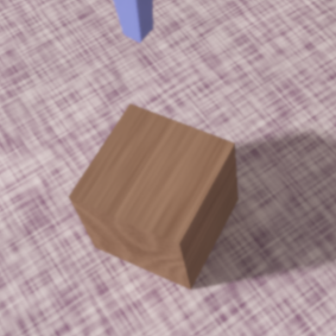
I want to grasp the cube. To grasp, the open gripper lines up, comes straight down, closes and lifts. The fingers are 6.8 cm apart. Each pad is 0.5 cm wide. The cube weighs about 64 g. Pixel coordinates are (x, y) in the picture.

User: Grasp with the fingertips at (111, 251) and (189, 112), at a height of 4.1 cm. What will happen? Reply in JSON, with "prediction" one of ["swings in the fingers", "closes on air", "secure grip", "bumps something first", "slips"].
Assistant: {"prediction": "secure grip"}
